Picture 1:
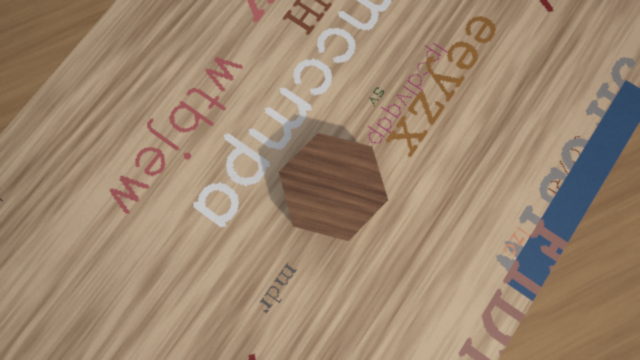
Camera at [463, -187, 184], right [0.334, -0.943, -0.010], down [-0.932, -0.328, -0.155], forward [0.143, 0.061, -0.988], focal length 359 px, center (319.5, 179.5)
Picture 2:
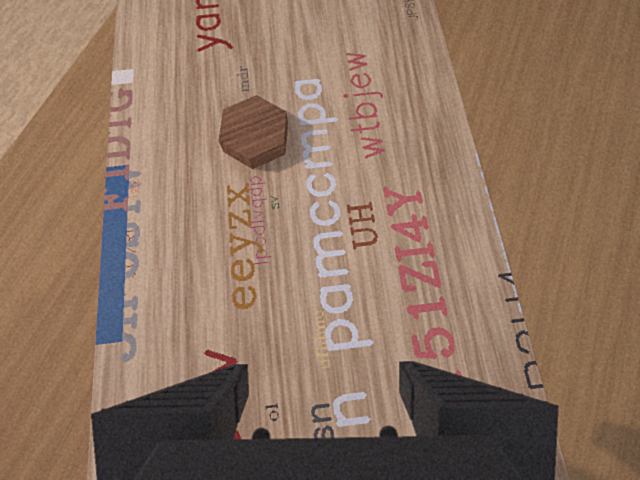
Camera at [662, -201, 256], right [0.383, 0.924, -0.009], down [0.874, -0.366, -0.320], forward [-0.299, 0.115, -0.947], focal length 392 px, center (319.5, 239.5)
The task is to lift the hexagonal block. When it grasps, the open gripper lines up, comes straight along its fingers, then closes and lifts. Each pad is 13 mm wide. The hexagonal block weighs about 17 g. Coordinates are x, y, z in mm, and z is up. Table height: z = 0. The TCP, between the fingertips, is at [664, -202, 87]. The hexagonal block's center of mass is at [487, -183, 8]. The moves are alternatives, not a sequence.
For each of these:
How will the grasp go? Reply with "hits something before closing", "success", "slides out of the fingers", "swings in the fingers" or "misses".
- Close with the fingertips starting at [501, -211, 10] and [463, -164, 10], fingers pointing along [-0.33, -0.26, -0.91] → success
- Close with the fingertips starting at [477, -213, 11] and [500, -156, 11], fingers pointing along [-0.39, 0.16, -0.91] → success
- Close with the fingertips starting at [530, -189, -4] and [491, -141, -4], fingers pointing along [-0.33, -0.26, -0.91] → hits something before closing
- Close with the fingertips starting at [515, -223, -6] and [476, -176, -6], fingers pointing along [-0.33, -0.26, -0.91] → hits something before closing
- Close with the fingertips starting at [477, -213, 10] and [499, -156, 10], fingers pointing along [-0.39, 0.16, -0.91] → success
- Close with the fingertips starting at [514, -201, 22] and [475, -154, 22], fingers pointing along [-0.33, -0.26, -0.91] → misses
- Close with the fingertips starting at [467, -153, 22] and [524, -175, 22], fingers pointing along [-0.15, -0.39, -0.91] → misses
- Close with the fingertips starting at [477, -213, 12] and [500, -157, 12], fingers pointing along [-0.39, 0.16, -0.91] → success
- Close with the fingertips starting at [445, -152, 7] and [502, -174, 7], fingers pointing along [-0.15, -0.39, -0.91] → hits something before closing
